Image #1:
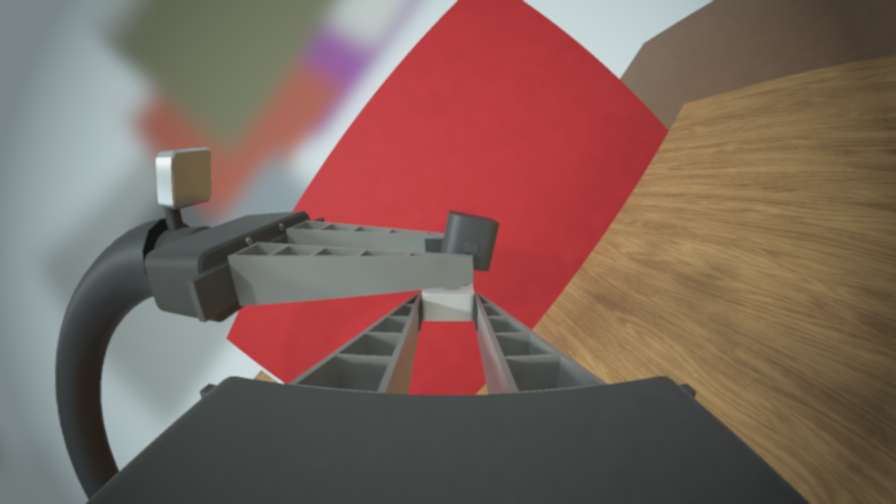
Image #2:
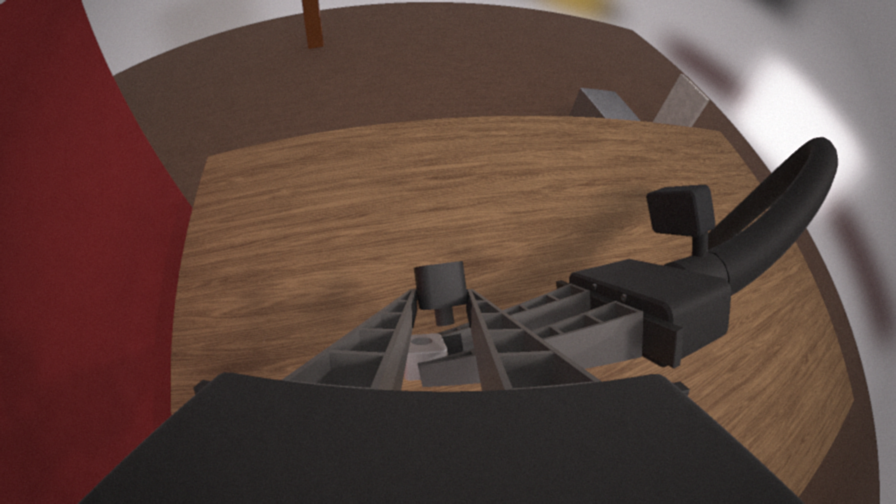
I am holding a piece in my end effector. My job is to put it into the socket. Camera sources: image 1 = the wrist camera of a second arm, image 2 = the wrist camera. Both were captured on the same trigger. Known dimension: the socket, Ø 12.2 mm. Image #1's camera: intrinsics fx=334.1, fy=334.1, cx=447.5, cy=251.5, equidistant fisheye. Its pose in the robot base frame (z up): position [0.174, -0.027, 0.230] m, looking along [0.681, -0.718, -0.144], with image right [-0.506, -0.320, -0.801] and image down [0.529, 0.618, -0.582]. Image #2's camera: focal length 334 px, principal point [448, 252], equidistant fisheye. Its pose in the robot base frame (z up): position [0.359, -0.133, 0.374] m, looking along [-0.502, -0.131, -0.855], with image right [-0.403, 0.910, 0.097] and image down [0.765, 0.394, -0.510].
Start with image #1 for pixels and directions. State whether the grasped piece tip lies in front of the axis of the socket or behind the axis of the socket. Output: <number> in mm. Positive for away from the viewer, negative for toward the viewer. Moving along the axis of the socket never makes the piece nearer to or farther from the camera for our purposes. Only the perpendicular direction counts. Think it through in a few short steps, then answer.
Image #1: tip at [459, 282], socket at [452, 286]
Image #2: tip at [445, 324], socket at [421, 341]
Let g be the gap along the axis, d the offset away from image #1's camera, and s the offset to the right in image #1
s ≈ 4.1 mm
In image #1 it looks 1.9 mm out along the axis: 0.93 g + 0.37 d = 1.9
In image #2 it looks 13.9 mm across the axis (right is positive): -1.0 d - 0.05 s = 13.9
Solving: g = 7.7 mm, d = -14.1 mm
Answer: -14.1
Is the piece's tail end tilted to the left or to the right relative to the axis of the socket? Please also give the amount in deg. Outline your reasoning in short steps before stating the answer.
Tip at [459, 282]
30 mm back along its center line: [471, 225]
If it were straight, that would be at [460, 225]
The difference has a component of 11.2 px to the right
At about 2.02 px/mm, that's 11.2 / 2.02 = 5.5 mm
Its tail end leans asin(5.5 / 30) = 11° that way, so its tip points to the left
Answer: 11° right
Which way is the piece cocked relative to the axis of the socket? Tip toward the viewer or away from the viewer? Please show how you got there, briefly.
If it were straight, the piece would be seen about 69° from end-on
It's seen about 74° from end-on
Its tail end leans 74 - 69 = 5° away from the viewer, so its tip points toward the viewer
Answer: toward
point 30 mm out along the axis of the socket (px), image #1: [452, 234]
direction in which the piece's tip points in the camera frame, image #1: [-0.19, 0.96, 0.20]
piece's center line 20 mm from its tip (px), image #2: [440, 290]
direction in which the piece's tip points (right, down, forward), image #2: [0.13, 0.99, -0.06]
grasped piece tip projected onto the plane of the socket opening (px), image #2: [445, 337]
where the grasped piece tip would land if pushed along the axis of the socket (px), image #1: [459, 296]
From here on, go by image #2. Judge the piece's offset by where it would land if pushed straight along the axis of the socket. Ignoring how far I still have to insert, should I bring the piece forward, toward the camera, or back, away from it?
I should bring it forward.
